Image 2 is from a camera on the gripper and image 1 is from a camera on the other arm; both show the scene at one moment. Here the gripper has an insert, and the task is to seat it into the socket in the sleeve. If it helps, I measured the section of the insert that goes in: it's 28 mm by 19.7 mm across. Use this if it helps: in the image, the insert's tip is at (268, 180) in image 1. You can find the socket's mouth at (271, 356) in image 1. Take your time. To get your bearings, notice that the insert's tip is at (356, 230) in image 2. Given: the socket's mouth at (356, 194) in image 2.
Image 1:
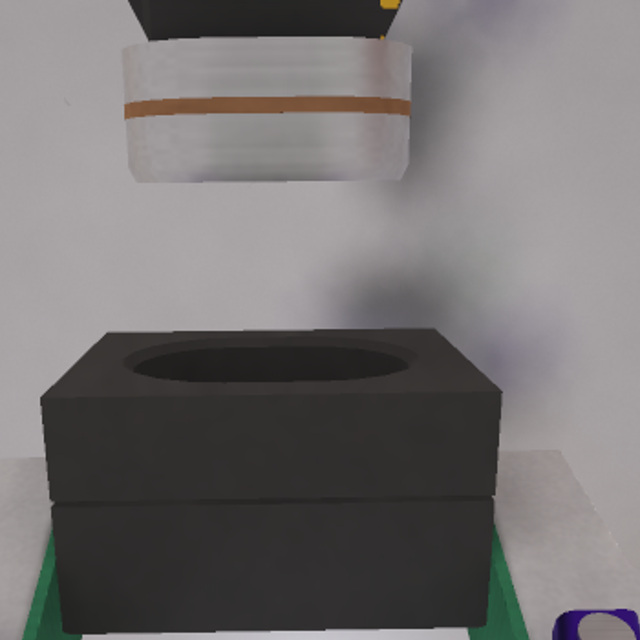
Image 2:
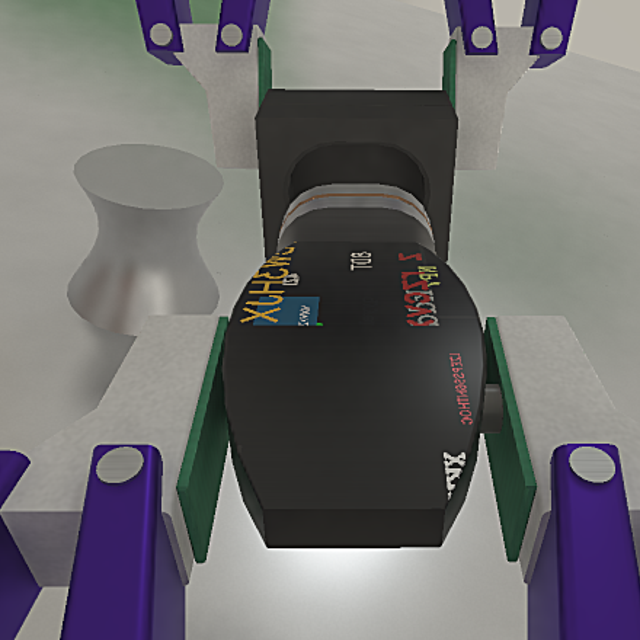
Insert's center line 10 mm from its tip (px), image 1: (267, 73)
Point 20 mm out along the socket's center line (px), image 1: (268, 160)
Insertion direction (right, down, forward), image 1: [0.01, 0.95, 0.30]
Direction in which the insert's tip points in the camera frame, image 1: [0.01, 0.95, 0.30]
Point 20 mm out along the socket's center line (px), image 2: (356, 234)
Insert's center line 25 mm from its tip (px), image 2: (355, 297)
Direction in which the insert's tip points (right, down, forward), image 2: [-0.01, -0.50, 0.86]
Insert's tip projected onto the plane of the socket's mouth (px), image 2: (356, 194)
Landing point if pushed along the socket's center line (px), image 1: (271, 356)
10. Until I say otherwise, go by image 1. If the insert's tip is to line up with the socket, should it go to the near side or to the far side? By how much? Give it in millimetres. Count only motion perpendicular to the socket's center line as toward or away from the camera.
0 mm
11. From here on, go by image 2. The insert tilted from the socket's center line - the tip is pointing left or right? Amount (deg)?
0°
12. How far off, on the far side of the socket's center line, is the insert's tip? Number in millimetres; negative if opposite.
0
